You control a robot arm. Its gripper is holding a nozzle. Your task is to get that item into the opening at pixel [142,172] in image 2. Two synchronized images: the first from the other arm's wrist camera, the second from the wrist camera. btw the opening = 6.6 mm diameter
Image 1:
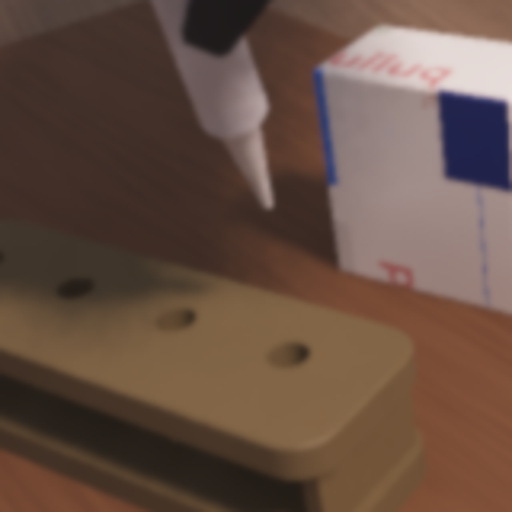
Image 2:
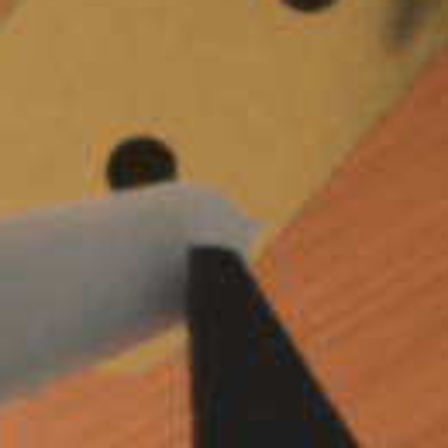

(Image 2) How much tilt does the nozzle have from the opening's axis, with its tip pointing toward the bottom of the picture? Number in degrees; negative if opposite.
6
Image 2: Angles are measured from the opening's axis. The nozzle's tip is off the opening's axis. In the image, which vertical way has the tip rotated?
Down
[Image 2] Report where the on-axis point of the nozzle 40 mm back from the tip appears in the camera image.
(80, 283)
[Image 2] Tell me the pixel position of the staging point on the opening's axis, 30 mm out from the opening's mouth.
(154, 244)
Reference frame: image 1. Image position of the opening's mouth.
(288, 355)
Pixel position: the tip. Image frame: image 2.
(257, 225)
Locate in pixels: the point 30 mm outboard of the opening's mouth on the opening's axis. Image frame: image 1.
(258, 180)
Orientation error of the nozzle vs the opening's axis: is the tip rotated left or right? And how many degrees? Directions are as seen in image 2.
right, 20°
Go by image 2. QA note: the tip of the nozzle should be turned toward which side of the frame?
Left
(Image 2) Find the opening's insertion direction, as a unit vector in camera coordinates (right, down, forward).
[-0.01, -0.17, 0.99]
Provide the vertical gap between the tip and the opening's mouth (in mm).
21 mm
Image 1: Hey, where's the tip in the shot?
(267, 205)
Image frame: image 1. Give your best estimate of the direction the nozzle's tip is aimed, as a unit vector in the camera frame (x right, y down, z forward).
[0.17, 0.60, 0.78]
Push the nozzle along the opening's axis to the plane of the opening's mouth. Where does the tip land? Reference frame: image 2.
(235, 176)
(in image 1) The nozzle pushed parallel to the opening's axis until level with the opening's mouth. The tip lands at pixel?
(288, 324)
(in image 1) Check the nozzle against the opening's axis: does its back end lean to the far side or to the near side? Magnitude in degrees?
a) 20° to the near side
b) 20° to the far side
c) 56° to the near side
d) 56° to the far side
a
